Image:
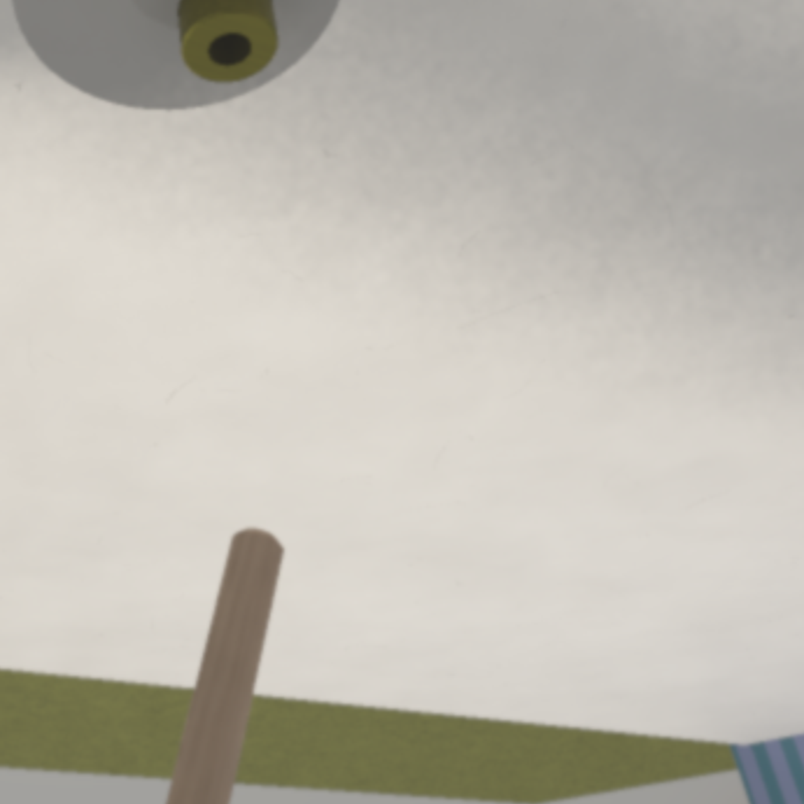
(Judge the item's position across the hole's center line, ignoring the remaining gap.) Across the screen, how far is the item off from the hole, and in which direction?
3 mm to the left
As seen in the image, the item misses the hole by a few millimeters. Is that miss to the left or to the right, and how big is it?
To the left, 3 mm
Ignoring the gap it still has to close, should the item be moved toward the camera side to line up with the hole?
Yes
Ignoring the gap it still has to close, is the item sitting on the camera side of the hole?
No
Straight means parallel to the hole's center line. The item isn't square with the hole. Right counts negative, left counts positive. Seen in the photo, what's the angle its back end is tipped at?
17.7°
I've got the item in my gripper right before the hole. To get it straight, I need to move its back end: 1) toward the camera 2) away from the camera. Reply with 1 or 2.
2
